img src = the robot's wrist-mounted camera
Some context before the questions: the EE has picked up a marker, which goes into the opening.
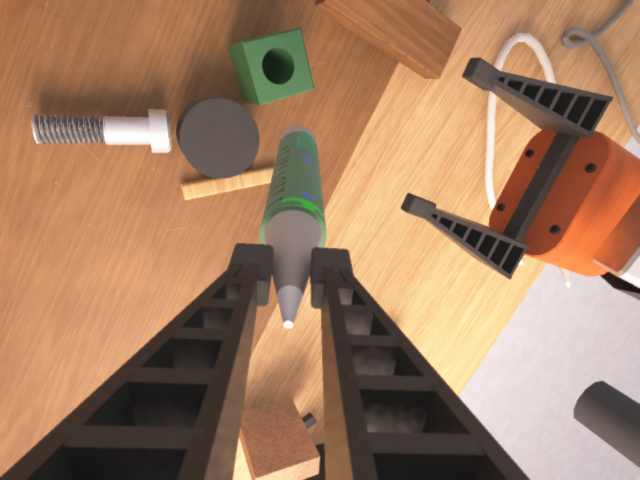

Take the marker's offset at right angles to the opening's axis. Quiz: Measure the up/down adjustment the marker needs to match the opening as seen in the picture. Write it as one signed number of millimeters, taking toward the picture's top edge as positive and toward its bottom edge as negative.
+36.9 mm
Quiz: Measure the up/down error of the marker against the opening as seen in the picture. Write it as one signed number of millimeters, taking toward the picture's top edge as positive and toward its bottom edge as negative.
-36.9 mm
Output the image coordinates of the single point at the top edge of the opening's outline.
(280, 47)
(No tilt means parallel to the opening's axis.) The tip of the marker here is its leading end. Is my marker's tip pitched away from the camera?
Yes.
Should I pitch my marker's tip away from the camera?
No.
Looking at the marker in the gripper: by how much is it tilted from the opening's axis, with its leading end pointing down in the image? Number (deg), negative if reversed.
-9
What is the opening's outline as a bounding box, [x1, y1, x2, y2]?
[262, 47, 294, 84]
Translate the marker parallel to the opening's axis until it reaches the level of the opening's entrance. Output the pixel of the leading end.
(271, 133)
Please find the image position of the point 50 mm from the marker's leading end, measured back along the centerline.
(296, 176)
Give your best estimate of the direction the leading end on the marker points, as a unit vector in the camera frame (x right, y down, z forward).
[-0.03, -0.47, 0.88]
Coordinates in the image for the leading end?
(298, 143)
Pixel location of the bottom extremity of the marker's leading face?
(296, 159)
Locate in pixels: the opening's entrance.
(278, 66)
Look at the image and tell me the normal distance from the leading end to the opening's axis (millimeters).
36.9 mm
